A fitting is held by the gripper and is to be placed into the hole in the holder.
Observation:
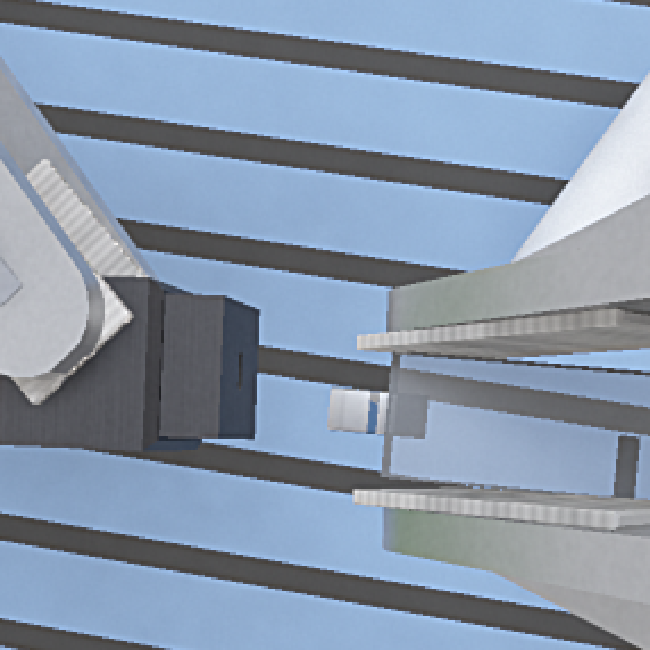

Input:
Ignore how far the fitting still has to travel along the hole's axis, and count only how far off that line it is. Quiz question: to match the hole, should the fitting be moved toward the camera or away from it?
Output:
Away from it

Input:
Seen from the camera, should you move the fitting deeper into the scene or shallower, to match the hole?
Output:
Deeper

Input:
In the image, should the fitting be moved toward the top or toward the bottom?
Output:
Top

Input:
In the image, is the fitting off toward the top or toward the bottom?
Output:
Bottom

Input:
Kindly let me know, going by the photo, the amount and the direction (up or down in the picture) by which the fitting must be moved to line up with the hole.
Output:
Up, 3 mm

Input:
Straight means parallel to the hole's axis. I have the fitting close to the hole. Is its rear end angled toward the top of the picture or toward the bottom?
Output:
Bottom

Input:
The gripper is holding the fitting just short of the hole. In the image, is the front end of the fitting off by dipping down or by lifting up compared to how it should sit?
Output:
up

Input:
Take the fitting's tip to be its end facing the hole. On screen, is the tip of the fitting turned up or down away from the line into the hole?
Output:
up
